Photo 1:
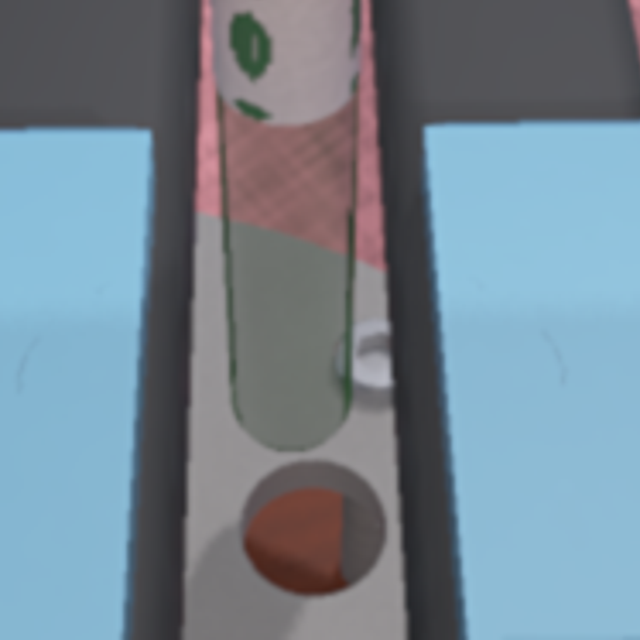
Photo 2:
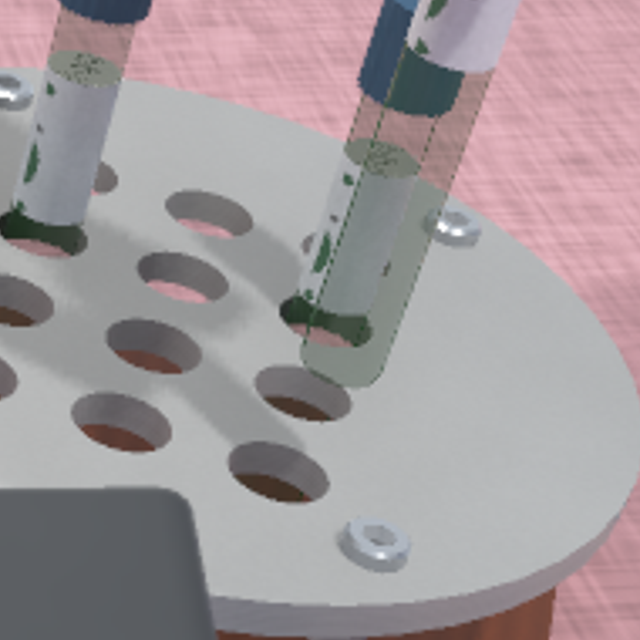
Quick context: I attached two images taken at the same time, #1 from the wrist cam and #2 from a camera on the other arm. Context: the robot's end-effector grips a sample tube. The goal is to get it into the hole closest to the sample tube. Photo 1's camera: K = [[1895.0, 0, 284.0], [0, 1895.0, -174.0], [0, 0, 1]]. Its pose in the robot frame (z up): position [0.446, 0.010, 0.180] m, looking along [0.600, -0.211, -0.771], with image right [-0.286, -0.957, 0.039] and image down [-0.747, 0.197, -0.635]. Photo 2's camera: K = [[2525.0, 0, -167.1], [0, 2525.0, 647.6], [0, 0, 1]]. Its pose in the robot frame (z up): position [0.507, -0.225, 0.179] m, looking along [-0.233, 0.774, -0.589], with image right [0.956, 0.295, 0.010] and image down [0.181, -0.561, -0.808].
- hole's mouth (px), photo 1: (313, 526)
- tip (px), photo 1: (291, 403)
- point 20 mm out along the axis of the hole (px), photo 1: (313, 364)
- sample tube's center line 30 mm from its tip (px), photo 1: (287, 106)
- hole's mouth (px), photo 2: (278, 472)
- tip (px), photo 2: (338, 366)
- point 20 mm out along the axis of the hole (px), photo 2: (338, 299)
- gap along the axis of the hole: 12.7 mm
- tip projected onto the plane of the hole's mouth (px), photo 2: (300, 474)
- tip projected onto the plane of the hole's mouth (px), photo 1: (292, 502)

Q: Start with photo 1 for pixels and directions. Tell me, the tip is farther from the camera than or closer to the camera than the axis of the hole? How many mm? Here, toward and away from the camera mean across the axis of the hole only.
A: farther, 1.8 mm

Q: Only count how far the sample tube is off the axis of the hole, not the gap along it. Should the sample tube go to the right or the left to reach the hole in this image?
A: The right
